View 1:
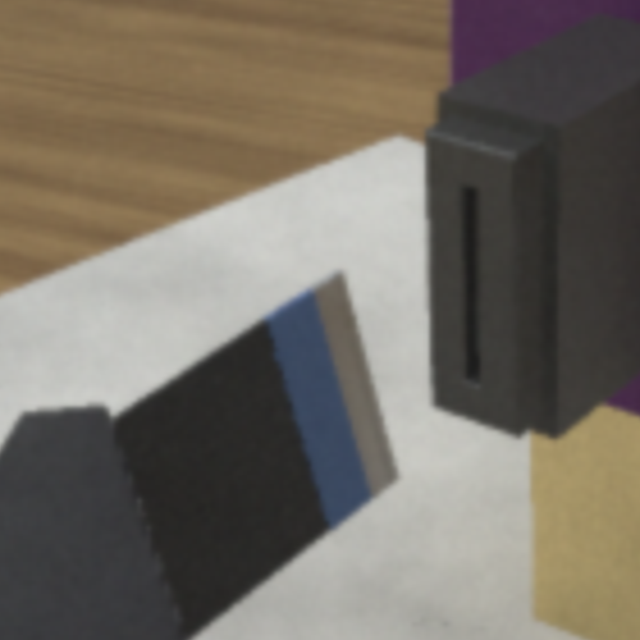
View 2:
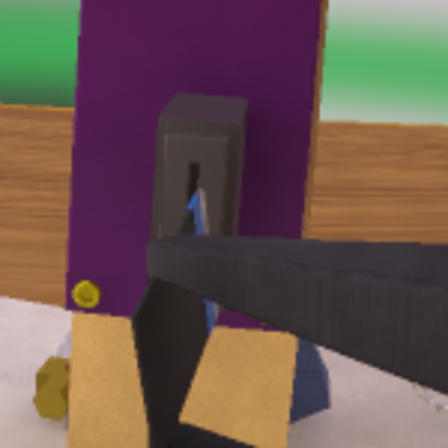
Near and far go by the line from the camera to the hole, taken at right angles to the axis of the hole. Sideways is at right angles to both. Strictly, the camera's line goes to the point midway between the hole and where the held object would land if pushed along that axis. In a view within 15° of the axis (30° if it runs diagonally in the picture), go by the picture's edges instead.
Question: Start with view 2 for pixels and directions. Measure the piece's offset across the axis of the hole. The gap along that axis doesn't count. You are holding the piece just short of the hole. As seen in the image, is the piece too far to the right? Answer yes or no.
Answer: Yes
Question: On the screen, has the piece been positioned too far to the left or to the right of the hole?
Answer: It has been positioned too far to the right.
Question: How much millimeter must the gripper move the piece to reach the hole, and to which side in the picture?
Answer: 4.6 mm to the left
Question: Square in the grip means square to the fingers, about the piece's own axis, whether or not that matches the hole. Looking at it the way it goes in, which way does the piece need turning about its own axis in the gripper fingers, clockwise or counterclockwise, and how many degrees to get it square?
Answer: 6° clockwise
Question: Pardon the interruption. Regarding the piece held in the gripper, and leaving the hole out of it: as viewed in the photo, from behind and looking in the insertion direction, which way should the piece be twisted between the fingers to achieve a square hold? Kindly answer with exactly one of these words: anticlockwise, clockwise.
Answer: clockwise
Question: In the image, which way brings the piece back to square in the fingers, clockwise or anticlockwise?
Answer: clockwise
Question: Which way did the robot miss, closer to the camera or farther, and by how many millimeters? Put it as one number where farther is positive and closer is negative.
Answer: -3.4 mm
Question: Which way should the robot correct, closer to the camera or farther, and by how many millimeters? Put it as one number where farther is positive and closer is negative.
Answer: +3.4 mm
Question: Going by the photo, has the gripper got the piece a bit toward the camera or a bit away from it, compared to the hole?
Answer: A bit toward the camera, 3.4 mm.
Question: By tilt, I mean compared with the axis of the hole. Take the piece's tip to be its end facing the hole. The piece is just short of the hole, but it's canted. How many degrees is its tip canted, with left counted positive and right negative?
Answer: -3°
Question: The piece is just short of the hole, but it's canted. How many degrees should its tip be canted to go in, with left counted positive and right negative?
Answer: +3°
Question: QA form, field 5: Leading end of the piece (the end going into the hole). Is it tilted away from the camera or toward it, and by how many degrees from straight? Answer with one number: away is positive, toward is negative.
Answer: -7°
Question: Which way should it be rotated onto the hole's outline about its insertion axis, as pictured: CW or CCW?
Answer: CW
